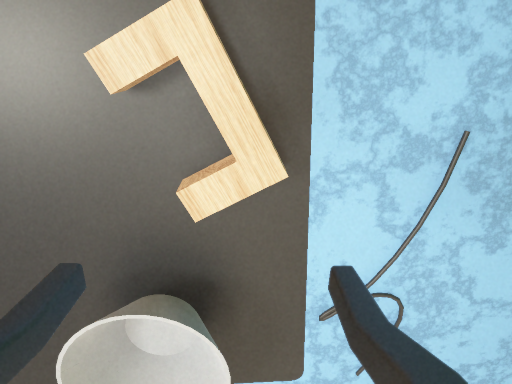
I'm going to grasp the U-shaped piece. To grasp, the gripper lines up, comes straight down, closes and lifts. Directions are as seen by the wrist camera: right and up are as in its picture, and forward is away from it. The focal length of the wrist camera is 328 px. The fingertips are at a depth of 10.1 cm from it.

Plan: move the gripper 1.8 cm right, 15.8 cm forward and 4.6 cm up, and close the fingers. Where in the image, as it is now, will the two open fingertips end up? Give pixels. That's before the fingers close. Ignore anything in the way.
(212, 165) and (307, 167)

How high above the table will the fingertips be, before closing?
1.9 cm

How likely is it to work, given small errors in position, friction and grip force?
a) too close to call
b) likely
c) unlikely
a

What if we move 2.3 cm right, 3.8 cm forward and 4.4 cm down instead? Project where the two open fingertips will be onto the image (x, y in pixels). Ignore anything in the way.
(185, 359) and (361, 358)

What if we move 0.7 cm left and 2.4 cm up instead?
(61, 198) and (306, 202)

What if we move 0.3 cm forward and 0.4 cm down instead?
(89, 285) and (326, 286)
